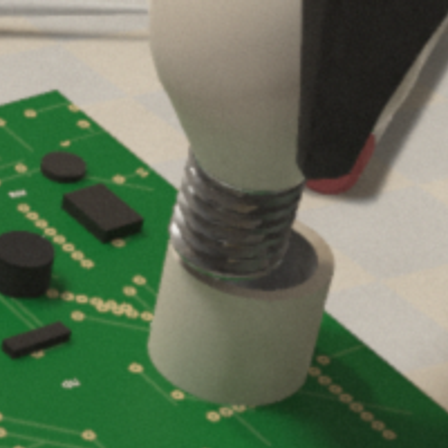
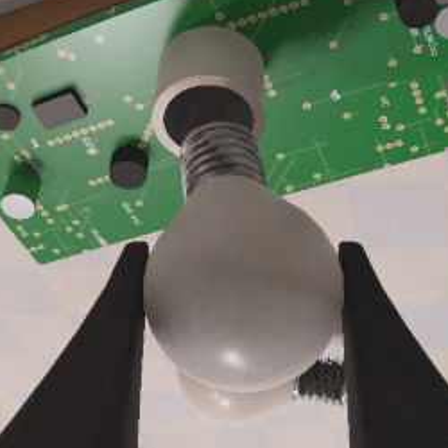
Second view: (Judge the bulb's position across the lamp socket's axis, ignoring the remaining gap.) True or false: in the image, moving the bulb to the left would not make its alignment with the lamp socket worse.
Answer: True

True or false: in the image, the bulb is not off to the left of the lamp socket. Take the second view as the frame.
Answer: True

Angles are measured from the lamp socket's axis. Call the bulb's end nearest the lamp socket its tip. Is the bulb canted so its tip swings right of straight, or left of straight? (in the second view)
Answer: Left

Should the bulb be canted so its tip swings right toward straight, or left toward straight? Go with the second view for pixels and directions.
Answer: Right

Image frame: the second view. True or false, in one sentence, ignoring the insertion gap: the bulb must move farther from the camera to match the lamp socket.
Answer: False, it must not move farther from the camera.
